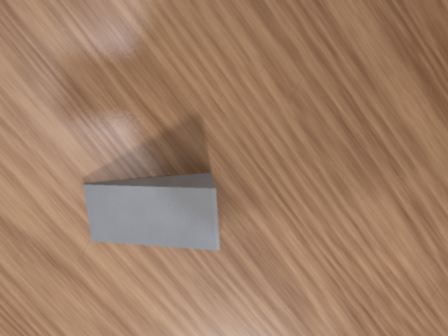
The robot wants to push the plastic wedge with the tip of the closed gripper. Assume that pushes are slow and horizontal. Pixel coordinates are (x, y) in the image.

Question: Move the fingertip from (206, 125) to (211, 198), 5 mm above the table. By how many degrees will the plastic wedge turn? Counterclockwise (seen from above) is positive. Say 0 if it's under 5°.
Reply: -25
